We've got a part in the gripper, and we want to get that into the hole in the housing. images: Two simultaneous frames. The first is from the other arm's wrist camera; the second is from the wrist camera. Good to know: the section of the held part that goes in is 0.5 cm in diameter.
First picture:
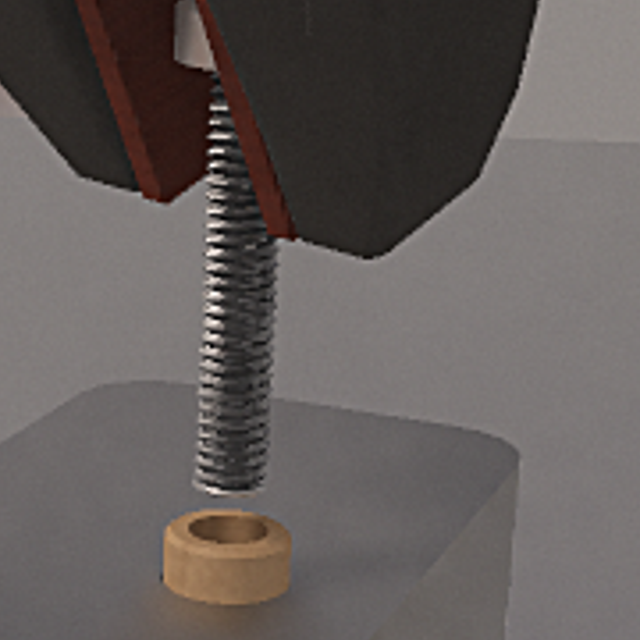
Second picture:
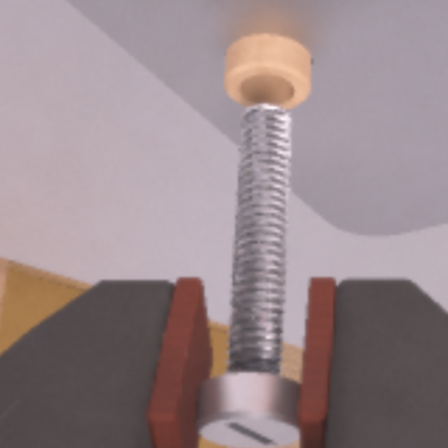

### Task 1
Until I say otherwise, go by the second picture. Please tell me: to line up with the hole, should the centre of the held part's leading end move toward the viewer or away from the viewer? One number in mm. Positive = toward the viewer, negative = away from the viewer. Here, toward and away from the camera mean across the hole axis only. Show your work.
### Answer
The second picture: tip at [266, 116], hole at [267, 90]
The first picture: tip at [230, 486], hole at [228, 529]
Let g be the gap along the axis, d the offset away from the second picture's camera, and s the offset to the right in the second picture
s ≈ 0.1 mm
In the second picture it looks 2.5 mm out along the axis: 0.83 g + 0.56 d = 2.5
In the first picture it looks 0.0 mm across the axis (right is positive): 0.8 d - 0.59 s = 0.0
Solving: g = 3.0 mm, d = 0.1 mm
Final answer: 0.1
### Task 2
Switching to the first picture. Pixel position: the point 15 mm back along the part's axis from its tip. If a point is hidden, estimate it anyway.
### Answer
[240, 265]
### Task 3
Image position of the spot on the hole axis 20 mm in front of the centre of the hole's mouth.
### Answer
[243, 235]
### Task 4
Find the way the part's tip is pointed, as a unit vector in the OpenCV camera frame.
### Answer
[-0.04, 0.95, 0.30]
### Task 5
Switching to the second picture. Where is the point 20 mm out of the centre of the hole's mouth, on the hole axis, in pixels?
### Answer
[257, 275]
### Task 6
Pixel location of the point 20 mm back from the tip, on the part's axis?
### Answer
[257, 306]
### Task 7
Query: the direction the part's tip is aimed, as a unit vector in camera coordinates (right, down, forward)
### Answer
[-0.01, -0.90, 0.44]
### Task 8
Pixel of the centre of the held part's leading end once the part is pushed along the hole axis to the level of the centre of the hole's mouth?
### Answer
[268, 90]
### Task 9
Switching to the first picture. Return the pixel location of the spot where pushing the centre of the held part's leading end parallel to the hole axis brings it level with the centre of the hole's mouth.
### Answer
[228, 528]
